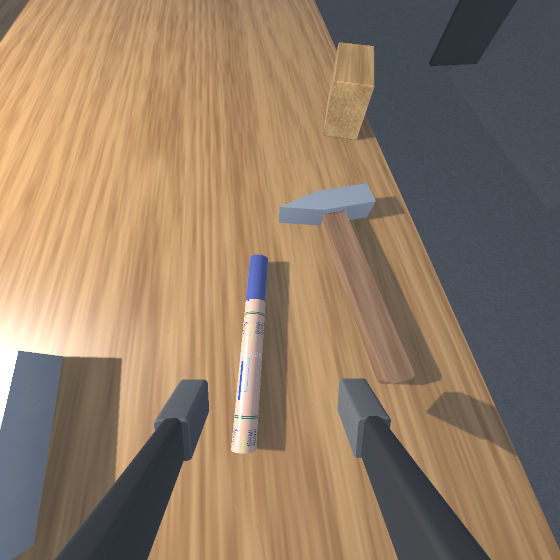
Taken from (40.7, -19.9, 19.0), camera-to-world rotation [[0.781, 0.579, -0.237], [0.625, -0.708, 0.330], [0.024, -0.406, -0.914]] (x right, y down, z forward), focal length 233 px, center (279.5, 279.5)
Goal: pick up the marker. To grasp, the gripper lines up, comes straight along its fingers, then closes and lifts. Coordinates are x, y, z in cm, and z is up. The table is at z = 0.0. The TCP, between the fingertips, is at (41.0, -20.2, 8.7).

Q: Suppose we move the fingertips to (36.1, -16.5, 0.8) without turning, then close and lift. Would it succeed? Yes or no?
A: Yes

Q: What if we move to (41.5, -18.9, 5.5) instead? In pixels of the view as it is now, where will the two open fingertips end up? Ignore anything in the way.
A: (249, 378) and (344, 377)

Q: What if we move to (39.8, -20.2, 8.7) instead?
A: (190, 375) and (315, 375)

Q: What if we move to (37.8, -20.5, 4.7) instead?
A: (185, 358) and (273, 357)

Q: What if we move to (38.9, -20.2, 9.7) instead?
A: (164, 360) and (299, 359)
